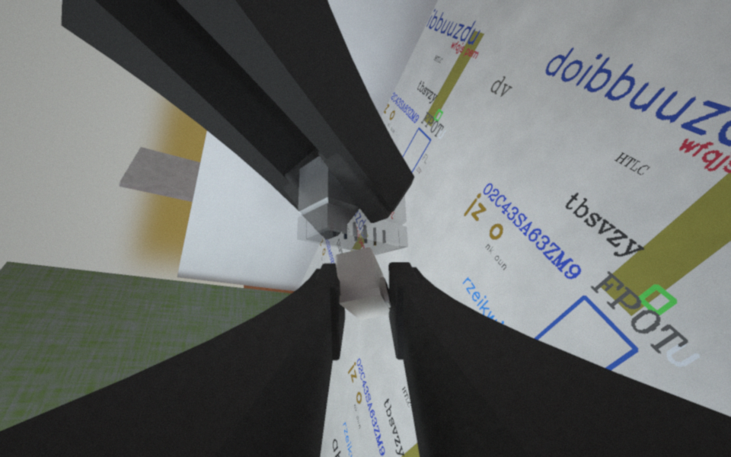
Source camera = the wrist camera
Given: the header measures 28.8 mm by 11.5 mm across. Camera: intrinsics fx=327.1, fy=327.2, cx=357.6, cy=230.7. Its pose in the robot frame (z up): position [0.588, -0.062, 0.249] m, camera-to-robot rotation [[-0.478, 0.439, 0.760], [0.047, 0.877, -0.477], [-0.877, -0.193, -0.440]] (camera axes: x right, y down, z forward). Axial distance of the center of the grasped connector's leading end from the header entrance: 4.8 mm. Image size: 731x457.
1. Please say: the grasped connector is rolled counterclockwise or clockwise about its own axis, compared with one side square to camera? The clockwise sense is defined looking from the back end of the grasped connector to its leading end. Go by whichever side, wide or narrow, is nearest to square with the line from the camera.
Counterclockwise
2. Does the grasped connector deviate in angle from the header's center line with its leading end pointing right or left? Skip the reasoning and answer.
Left
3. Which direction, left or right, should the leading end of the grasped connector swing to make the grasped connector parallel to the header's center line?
Right
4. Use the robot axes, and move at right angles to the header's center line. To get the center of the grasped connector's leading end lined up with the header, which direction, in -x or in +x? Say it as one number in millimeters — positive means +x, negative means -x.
-7.4
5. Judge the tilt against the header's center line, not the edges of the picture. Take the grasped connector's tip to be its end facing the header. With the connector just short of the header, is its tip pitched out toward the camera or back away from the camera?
Back away from the camera
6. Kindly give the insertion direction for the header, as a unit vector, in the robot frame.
[-0.19, -0.98, 0.07]
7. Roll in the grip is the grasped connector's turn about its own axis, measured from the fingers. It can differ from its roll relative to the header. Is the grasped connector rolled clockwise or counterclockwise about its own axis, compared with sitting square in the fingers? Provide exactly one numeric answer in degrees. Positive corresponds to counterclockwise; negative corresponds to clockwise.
9.8
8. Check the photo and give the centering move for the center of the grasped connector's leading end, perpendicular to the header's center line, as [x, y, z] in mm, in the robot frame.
[-7.4, 1.8, 6.2]
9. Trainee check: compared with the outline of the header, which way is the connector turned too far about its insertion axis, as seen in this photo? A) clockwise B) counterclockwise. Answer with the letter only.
A
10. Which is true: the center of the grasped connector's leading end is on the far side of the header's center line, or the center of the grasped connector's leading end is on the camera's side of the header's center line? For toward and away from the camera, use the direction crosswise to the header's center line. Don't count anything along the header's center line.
Far side
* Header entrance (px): (355, 243)
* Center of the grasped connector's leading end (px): (361, 265)
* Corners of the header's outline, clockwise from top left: (304, 239), (328, 229), (401, 247), (375, 253)
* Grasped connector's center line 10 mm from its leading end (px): (366, 295)
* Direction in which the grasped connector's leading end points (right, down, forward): [-0.16, -0.89, 0.43]
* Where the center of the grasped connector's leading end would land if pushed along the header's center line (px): (361, 251)
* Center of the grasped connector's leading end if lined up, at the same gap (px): (355, 259)
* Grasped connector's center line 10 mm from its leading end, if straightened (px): (361, 296)
